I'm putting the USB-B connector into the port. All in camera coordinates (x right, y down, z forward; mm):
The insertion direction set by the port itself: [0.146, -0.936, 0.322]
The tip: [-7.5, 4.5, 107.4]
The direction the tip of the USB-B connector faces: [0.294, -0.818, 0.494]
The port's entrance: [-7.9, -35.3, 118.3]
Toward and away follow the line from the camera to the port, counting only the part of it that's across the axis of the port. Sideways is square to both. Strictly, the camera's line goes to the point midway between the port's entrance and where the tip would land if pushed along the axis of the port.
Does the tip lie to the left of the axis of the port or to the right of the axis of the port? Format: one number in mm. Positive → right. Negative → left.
6.7
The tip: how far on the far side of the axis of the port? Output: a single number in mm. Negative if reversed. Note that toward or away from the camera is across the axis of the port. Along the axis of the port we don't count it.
1.6
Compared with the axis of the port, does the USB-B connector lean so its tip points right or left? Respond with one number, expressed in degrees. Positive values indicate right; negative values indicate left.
11
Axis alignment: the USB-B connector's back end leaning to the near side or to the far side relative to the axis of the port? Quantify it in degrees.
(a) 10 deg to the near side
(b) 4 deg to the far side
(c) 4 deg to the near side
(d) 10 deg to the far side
a
